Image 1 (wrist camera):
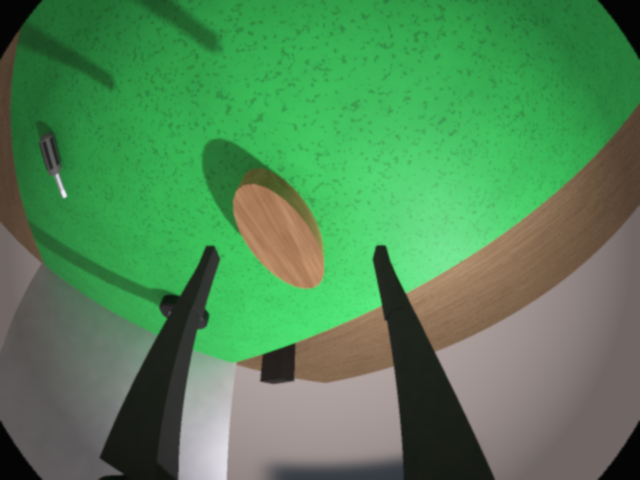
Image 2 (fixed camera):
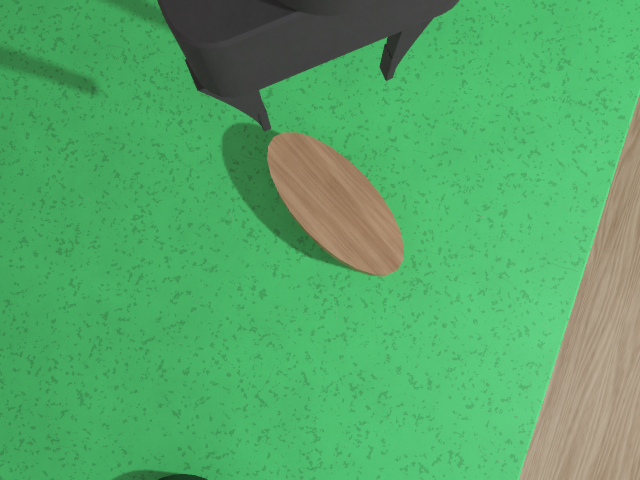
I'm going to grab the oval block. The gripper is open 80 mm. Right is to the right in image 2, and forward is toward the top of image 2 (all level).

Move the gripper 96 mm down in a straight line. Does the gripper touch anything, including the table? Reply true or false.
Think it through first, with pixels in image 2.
Path of the gripper's tip: [325, 97] to [325, 136]
Height above the table: 82 mm to -14 mm
After 58 mm, a finger hits the oval block at [271, 152].
Answer: true
